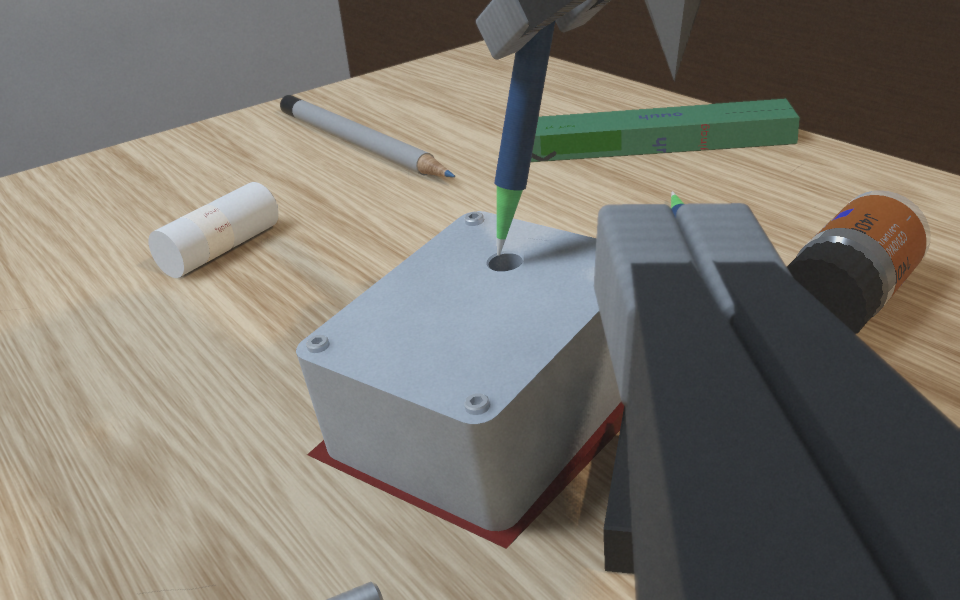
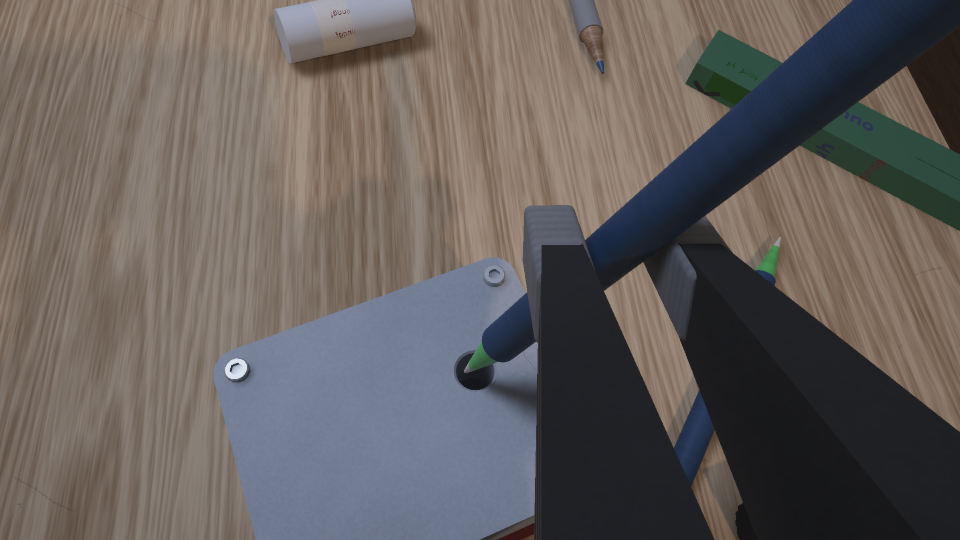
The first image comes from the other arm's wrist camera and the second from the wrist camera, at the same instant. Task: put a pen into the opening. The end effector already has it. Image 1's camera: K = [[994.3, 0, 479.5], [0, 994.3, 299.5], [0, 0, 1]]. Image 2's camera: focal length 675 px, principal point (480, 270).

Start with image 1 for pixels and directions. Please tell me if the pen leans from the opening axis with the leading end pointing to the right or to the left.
left

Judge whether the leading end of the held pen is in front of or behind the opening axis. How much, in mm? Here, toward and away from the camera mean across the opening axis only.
in front, 2.2 mm

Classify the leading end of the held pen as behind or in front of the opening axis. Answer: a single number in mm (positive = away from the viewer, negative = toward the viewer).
-2.2

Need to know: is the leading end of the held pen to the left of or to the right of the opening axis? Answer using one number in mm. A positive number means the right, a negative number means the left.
-1.5

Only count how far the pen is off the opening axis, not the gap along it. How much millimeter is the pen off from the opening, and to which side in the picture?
1.5 mm to the left

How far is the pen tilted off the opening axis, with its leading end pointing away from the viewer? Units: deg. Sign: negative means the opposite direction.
-11.1

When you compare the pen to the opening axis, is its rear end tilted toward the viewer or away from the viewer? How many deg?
away, 11.1 deg
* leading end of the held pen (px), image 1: (498, 255)
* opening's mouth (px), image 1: (505, 260)
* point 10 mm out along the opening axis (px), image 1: (500, 228)
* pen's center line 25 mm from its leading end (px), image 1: (514, 161)
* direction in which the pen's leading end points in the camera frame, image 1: [-0.15, 0.91, 0.38]
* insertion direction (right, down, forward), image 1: [0.15, 0.82, 0.56]
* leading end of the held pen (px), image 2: (465, 371)
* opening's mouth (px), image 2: (475, 370)
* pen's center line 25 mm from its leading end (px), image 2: (513, 332)
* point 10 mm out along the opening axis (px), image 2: (476, 356)
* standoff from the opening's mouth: 3.5 mm
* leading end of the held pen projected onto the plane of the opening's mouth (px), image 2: (465, 376)
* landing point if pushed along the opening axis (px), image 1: (500, 266)

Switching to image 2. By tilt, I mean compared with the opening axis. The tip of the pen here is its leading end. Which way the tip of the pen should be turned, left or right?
It should be turned to the right.

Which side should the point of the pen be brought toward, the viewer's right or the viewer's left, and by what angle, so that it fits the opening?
The viewer's right, 20.5°
